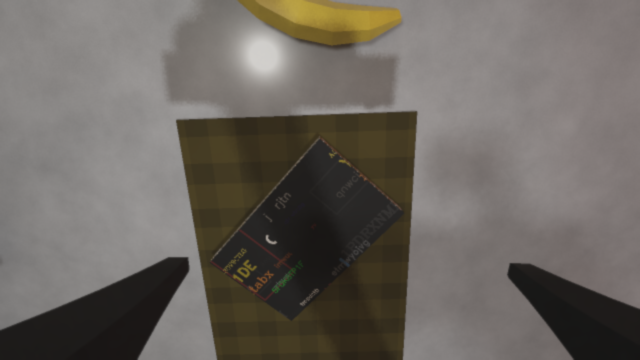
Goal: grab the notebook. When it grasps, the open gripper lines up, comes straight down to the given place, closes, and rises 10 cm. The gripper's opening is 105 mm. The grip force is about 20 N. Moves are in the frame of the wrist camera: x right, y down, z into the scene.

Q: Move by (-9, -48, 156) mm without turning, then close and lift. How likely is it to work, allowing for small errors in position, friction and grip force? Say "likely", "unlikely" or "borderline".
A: unlikely

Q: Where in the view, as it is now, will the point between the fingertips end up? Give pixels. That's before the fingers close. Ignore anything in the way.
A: (320, 156)

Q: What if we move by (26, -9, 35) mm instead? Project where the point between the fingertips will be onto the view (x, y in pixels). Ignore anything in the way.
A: (399, 222)
